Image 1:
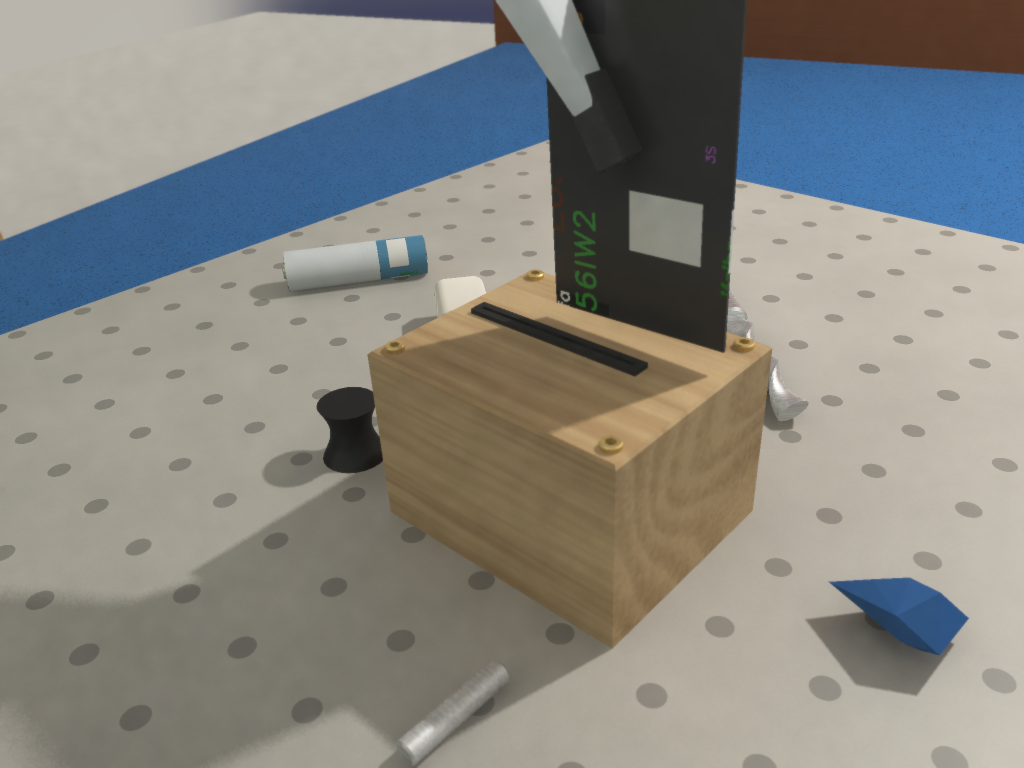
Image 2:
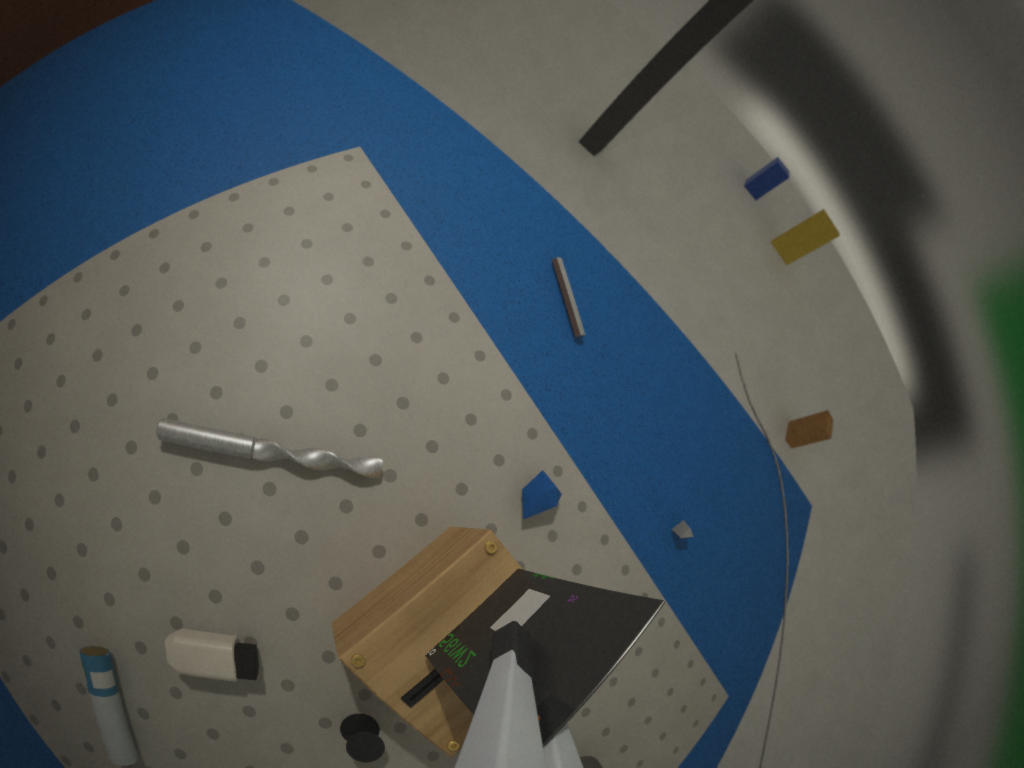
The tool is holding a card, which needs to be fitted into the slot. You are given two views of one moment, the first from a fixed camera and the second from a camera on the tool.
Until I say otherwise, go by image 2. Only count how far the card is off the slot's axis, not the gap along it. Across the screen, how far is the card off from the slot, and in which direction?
5.9 mm to the right
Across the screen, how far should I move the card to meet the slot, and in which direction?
5.9 mm to the left
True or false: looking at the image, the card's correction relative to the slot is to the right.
False
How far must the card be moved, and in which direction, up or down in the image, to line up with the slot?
21.5 mm down
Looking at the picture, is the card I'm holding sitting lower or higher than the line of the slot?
higher
